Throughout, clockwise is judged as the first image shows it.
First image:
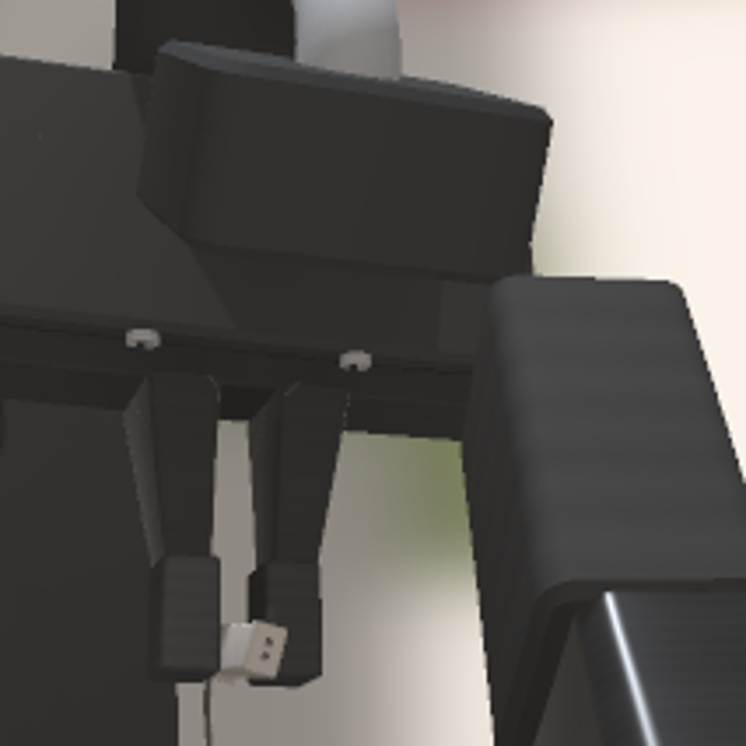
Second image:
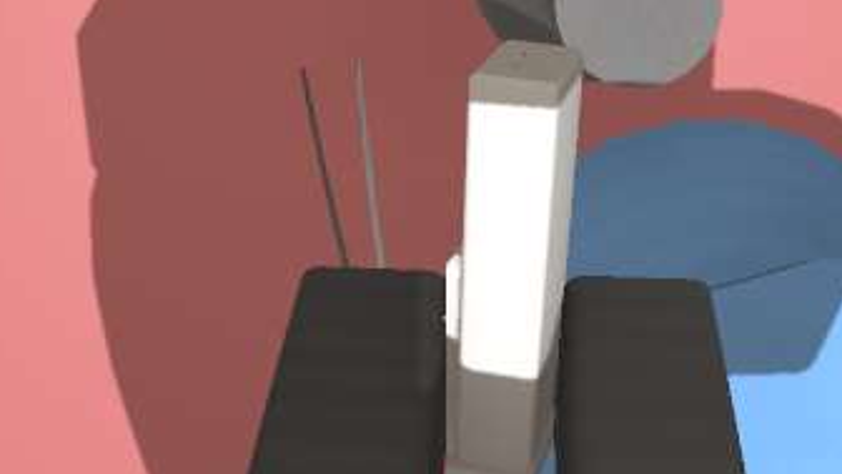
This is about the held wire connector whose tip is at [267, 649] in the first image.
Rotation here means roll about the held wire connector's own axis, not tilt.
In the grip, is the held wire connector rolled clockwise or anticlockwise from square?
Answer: Clockwise

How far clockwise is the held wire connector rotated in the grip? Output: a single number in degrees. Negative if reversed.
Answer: 13

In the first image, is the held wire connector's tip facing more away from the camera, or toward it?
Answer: Toward
